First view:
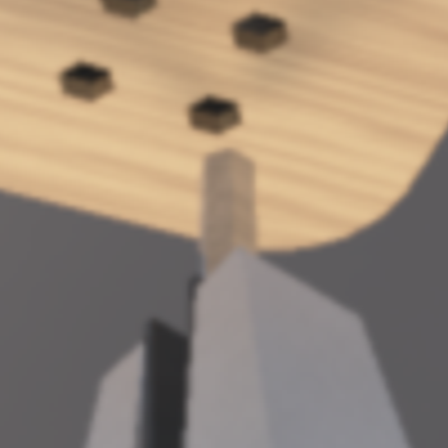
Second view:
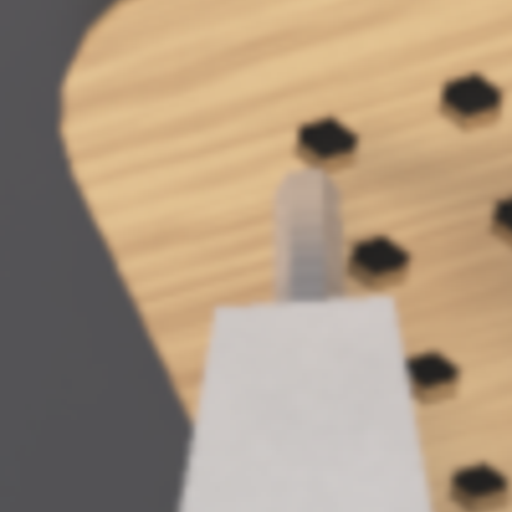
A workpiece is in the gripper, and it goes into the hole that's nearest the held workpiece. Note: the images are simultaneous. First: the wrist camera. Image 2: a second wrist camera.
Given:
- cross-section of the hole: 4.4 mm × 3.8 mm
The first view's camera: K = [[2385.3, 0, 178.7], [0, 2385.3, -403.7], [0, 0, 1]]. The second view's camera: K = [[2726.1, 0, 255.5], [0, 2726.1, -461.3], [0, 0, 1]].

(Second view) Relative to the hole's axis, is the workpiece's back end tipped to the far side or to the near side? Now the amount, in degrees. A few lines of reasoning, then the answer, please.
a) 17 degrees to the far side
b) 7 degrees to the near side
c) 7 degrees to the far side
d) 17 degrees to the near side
Tip at (306, 189)
10 mm back along its center line: (309, 307)
If it were straight, that would be at (293, 287)
The difference has a component of 18.7 px to the far side
At about 14.91 px/mm, that's 18.7 / 14.91 = 1.3 mm
Its back end leans asin(1.3 / 10) = 7° that way, so its tip points to the near side
So: c
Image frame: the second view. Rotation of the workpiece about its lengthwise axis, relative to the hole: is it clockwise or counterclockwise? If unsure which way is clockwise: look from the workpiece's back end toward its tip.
clockwise
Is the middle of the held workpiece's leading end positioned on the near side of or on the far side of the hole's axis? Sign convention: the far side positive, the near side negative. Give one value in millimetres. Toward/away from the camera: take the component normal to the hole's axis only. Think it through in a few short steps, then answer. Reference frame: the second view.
The second view: tip at (306, 189), hole at (326, 146)
The first view: tip at (226, 166), hole at (214, 115)
Let g be the gap along the axis, d the offset away from the second view's camera, and s the offset to the right in the second view
s ≈ -0.8 mm
In the second view it looks 2.7 mm out along the axis: 0.53 g + 0.85 d = 2.7
In the first view it looks 3.5 mm out along the axis: 0.75 g - 0.44 d - 0.49 s = 3.5
Solving: g = 4.4 mm, d = 0.4 mm
So: 0.4
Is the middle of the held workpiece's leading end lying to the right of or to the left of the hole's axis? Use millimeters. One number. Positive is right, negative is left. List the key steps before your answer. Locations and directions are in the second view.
Tip at (306, 189), hole at (326, 146)
Gap along the axis ≈ 4.3 mm
Pushed straight in, it lands at (312, 150)
Its miss has a component of 13.5 px left
Scale that way ≈ 16.24 px/mm
Offset = 13.5 / 16.24 = 0.8 mm
So: -0.8
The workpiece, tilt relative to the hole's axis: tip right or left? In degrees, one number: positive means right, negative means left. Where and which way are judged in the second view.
-6
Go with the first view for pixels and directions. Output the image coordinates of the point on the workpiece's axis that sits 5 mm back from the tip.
(228, 216)
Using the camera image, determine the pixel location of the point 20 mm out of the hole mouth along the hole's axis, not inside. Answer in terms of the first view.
(210, 358)
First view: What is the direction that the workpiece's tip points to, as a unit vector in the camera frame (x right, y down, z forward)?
[0.00, -0.46, 0.89]
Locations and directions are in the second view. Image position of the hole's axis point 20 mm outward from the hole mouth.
(300, 343)
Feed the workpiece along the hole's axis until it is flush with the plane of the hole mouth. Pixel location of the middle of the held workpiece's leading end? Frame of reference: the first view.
(227, 118)
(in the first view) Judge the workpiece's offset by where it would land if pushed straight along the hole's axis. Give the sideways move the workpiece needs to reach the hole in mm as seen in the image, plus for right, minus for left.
-0.9 mm
